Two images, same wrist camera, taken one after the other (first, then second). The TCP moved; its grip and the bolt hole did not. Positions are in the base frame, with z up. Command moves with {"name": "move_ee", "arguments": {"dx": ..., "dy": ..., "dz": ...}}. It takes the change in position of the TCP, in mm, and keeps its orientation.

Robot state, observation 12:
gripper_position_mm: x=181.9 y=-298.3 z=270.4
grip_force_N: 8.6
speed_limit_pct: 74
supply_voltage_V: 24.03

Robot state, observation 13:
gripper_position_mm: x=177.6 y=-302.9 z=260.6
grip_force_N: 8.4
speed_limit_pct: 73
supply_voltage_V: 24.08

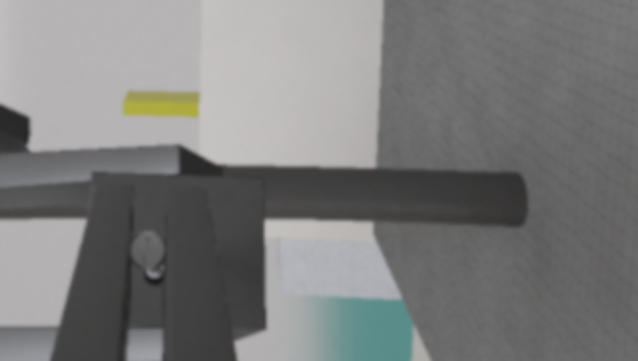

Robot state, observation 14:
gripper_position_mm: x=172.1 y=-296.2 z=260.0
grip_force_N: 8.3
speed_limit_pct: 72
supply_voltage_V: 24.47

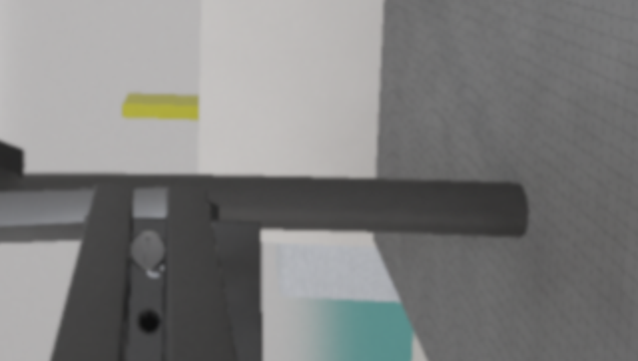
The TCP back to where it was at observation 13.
{"name": "move_ee", "arguments": {"dx": 5.5, "dy": -6.7, "dz": 0.6}}
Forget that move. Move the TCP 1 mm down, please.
{"name": "move_ee", "arguments": {"dx": 0.0, "dy": 0.0, "dz": -1.0}}
